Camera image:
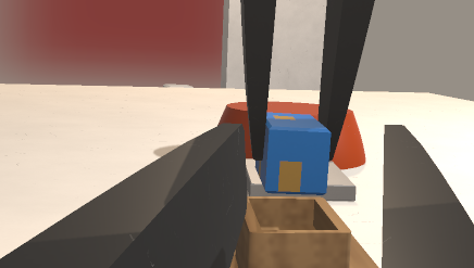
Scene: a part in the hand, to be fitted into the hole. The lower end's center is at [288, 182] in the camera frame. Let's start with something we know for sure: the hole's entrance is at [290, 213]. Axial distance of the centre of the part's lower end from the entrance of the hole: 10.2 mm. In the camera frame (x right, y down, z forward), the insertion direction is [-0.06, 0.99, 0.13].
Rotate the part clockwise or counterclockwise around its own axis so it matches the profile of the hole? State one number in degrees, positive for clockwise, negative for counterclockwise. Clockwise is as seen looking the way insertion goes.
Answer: -1
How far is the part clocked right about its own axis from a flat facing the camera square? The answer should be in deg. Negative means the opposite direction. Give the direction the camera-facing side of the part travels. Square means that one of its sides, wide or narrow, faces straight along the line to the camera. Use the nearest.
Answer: 7
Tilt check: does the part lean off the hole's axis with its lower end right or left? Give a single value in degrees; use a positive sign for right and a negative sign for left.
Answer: -1
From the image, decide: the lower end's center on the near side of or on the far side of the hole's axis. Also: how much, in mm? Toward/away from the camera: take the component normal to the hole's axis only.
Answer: 0.2 mm to the near side
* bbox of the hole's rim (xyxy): [248, 198, 338, 229]
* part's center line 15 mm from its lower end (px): [291, 136]
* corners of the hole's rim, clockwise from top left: [248, 198], [314, 198], [338, 229], [261, 229]
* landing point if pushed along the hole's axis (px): [286, 213]
